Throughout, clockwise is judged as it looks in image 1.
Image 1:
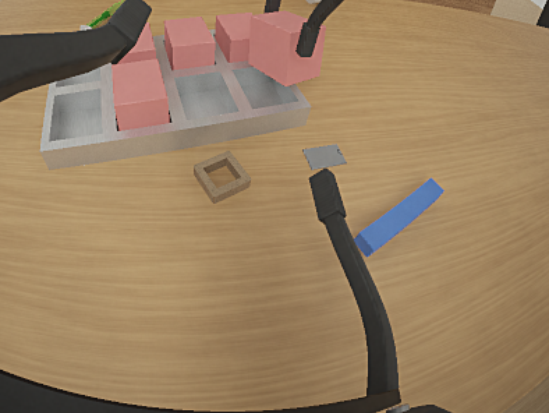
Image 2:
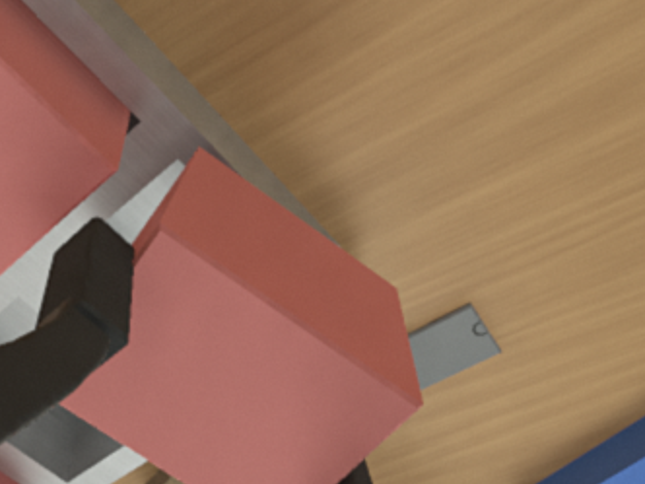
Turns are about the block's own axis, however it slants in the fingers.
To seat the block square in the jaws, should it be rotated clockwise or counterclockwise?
Clockwise

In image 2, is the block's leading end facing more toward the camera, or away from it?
Away
